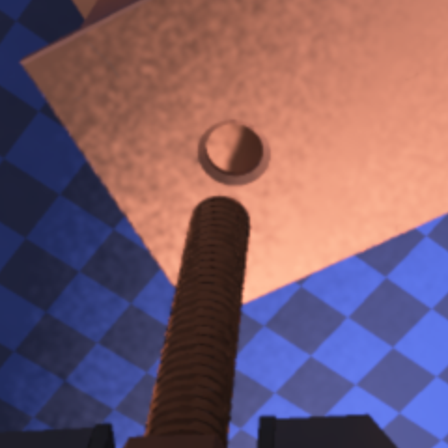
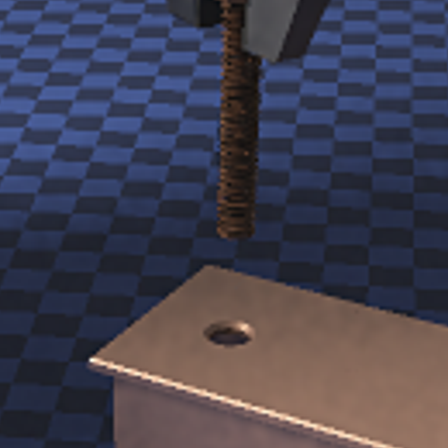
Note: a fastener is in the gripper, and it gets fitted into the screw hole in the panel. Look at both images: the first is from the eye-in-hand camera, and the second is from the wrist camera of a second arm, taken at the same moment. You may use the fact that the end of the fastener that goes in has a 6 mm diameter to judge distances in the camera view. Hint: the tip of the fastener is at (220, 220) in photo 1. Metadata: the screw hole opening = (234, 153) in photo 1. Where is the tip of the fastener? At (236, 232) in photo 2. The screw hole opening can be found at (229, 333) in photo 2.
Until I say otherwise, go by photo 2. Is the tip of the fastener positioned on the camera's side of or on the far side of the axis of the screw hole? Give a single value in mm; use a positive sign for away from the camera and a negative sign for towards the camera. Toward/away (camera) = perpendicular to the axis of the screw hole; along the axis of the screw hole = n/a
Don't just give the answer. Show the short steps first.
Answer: Photo 2: tip at (236, 232), screw hole at (229, 333)
Photo 1: tip at (220, 220), screw hole at (234, 153)
Let g be the gap along the axis, d the offset away from photo 2's camera, and s the offset to the right in photo 2
s ≈ 0.5 mm
In photo 2 it looks 15.3 mm out along the axis: 0.88 g + 0.48 d = 15.3
In photo 1 it looks -0.3 mm across the axis (right is positive): -0.91 d + 0.42 s = -0.3
Solving: g = 17.1 mm, d = 0.6 mm
Answer: 0.6
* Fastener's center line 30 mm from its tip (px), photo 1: (188, 422)
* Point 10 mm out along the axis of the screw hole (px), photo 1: (227, 194)
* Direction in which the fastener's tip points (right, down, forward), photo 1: [-0.04, -0.45, 0.89]
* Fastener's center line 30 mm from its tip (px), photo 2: (242, 40)
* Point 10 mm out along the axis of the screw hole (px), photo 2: (231, 276)
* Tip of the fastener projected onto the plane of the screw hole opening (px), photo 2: (232, 331)
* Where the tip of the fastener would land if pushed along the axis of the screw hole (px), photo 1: (232, 147)
